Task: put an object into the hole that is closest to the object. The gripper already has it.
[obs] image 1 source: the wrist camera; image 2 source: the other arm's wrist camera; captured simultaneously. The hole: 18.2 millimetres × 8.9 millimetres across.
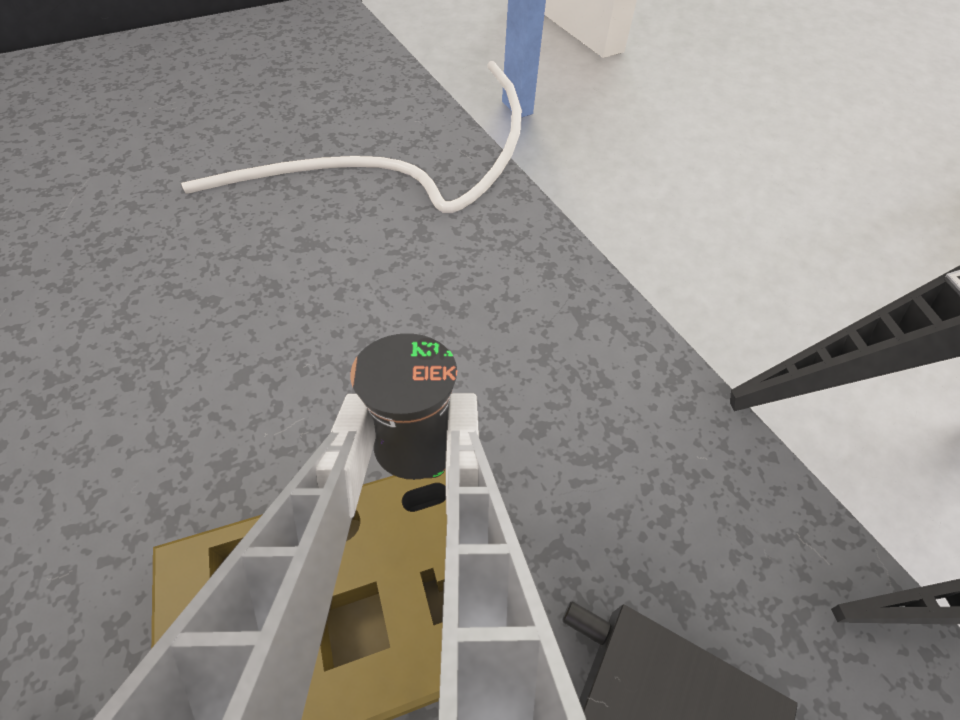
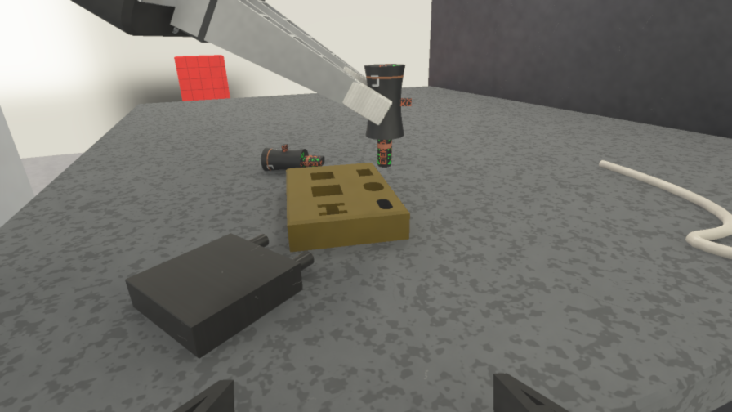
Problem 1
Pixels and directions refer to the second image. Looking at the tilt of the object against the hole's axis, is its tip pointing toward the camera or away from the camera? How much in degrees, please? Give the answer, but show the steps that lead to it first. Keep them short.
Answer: If it were straight, the object would be seen about 73° from end-on
It's seen about 73° from end-on
Its top leans 73 - 73 = 0°
=> 0°
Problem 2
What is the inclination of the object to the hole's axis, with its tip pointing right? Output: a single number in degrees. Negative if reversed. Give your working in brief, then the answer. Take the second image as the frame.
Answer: Tip at [384, 163]
50 mm back along its center line: [384, 81]
If it were straight, that would be at [384, 81]
The difference has a component of 0.2 px left
At about 1.71 px/mm, that's 0.2 / 1.71 = 0.1 mm
Its top leans asin(0.1 / 50) = 0° that way
=> 0
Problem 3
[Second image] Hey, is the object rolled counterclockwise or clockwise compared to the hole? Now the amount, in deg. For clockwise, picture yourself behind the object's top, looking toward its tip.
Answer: 17° clockwise
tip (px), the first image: [420, 467]
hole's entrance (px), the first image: [425, 496]
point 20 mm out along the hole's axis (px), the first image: [421, 476]
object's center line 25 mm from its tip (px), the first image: [414, 433]
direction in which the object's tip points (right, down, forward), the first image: [-0.03, 0.57, 0.82]
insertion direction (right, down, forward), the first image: [-0.03, 0.57, 0.82]
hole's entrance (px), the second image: [384, 204]
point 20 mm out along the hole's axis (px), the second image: [384, 175]
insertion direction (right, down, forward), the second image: [0.02, 0.92, 0.39]
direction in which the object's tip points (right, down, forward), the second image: [0.02, 0.92, 0.39]
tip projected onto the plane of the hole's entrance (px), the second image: [384, 204]
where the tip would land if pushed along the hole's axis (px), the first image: [425, 496]
